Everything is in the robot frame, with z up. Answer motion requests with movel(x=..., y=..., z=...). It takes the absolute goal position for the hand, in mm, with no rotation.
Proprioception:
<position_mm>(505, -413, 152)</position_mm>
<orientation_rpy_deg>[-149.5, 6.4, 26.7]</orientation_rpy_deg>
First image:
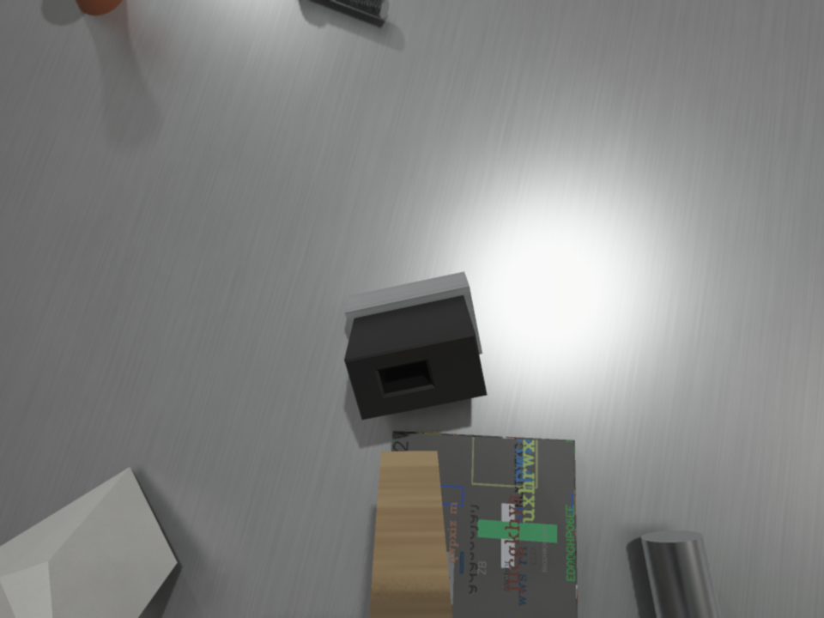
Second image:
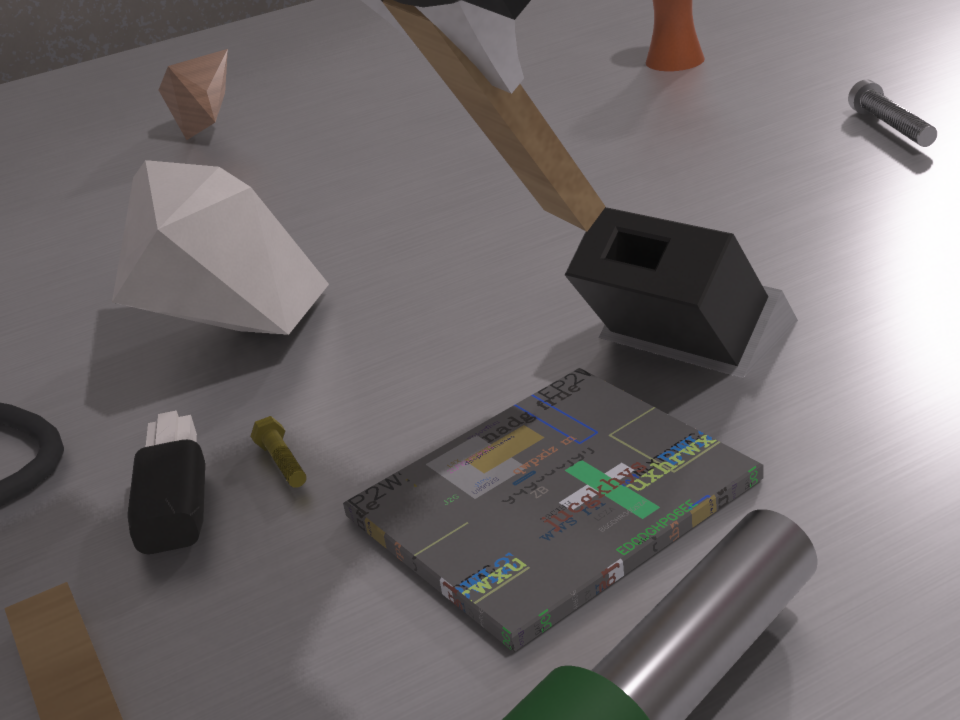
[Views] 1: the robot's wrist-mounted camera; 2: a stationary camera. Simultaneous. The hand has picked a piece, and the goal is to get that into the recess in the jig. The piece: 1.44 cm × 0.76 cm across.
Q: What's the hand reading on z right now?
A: 152 mm

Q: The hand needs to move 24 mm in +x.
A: movel(x=529, y=-413, z=152)
